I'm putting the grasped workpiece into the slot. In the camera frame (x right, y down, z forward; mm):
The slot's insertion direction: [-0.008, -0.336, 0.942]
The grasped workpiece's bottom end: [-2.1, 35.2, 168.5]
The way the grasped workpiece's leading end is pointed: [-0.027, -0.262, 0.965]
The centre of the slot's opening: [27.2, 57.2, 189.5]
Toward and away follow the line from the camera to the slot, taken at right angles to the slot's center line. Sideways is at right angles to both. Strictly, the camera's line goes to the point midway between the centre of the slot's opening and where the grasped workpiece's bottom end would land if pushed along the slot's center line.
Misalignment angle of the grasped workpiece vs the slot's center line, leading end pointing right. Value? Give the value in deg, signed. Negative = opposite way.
-2

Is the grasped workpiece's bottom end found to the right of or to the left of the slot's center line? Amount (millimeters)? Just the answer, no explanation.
Left, 25 mm

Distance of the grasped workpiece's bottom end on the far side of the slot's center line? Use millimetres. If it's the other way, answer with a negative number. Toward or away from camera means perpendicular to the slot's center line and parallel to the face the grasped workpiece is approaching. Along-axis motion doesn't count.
-31

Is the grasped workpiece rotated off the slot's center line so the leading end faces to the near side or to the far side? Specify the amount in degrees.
Far side, 4 deg
